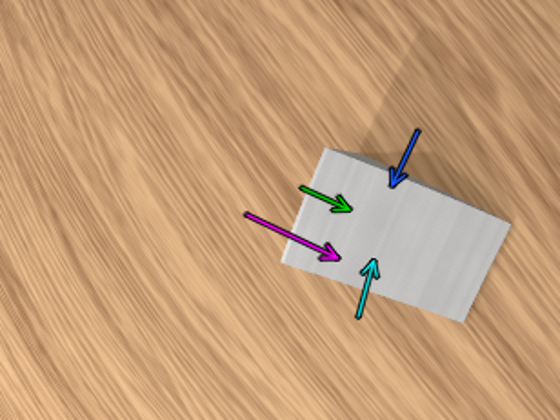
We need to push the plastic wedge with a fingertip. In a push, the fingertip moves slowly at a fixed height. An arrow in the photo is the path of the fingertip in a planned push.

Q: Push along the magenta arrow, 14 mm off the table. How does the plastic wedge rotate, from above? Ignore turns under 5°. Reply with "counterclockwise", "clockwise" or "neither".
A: counterclockwise

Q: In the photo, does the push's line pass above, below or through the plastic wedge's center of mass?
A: Below it

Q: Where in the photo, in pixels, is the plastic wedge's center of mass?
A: (379, 228)

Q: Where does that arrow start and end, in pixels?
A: From (246, 214) to (337, 257)
